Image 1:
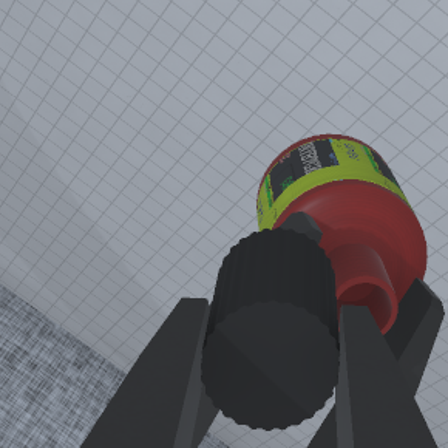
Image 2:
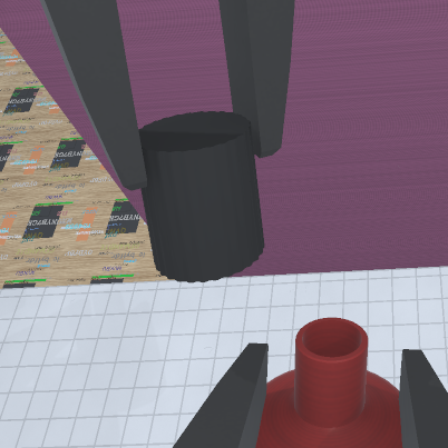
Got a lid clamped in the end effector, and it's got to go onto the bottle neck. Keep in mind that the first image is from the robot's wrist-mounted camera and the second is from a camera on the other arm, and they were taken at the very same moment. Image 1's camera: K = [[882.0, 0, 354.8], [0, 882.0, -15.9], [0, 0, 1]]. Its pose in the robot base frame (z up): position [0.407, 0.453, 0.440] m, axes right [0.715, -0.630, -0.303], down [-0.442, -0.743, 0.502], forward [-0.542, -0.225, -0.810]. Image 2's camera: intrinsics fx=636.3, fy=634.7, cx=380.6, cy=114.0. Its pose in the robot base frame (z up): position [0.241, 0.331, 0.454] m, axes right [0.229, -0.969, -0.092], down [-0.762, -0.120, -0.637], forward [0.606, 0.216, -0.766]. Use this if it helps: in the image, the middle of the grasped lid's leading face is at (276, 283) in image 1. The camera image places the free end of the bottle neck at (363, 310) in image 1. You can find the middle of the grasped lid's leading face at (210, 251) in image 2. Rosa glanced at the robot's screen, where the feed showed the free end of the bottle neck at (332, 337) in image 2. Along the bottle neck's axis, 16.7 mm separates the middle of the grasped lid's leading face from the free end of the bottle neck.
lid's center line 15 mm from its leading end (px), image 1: (273, 328)
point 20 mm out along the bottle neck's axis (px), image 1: (382, 368)
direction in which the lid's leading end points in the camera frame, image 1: [-0.05, -0.15, 0.99]
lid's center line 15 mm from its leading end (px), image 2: (200, 182)
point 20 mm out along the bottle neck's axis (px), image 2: (335, 248)
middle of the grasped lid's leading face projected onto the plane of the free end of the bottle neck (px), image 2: (212, 325)
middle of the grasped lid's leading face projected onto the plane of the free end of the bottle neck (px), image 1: (270, 241)

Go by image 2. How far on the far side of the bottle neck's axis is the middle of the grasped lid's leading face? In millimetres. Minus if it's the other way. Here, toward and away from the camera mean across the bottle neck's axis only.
5.9

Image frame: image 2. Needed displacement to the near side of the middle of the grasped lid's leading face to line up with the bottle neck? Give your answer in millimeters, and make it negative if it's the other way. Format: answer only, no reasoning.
5.9

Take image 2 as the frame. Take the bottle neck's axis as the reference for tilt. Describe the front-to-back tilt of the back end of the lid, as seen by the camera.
Leaning toward the camera

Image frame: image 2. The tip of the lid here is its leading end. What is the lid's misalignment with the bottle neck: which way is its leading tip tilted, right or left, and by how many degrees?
Right, 6 degrees

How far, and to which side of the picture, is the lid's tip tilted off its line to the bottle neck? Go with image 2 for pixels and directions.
6° to the right
